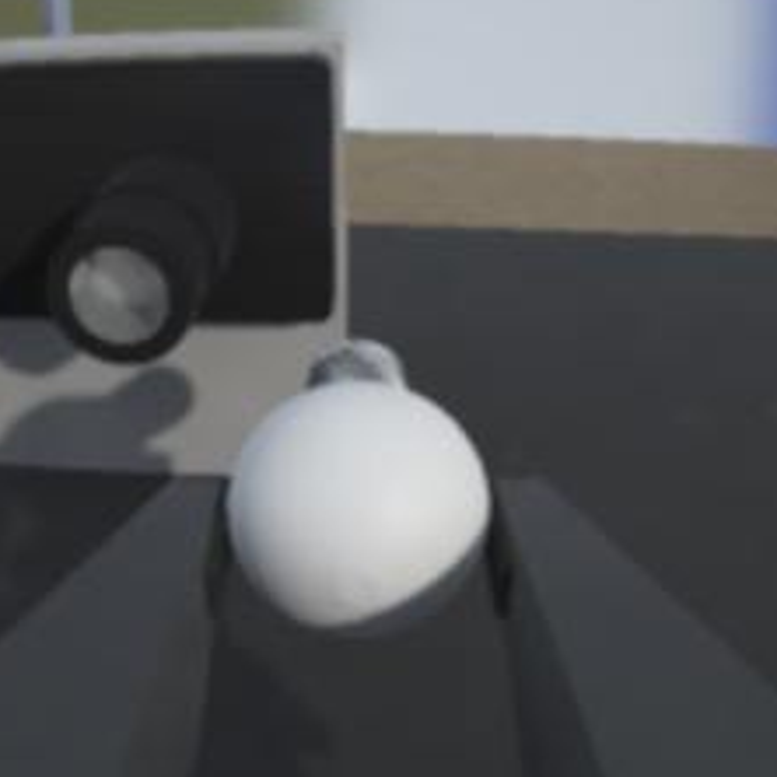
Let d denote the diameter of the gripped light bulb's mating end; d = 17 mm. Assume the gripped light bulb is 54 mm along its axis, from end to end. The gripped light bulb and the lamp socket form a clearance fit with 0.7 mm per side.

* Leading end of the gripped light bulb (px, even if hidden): [356, 384]
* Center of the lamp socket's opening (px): [118, 296]
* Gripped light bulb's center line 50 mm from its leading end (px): [358, 570]
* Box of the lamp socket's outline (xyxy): [70, 248, 168, 342]
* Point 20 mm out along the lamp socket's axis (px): [87, 344]
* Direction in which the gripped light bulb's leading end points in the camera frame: [0.00, -0.27, 0.96]
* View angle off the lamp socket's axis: 26.8 deg
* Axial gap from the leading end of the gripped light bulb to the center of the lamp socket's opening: 12 mm
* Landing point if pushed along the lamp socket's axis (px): [356, 354]
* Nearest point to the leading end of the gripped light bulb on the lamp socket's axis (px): [101, 322]
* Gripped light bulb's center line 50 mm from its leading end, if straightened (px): [358, 581]
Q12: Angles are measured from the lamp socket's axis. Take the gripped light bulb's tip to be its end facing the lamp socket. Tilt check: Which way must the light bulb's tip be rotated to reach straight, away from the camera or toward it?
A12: The tip must be rotated 1.9° toward the camera.
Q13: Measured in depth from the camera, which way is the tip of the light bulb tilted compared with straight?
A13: Away from the camera
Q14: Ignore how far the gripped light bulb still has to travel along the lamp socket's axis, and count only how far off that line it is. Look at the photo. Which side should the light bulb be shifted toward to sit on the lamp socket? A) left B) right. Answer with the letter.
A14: A
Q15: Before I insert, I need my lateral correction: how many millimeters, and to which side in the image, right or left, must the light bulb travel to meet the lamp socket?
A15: 44 mm, left
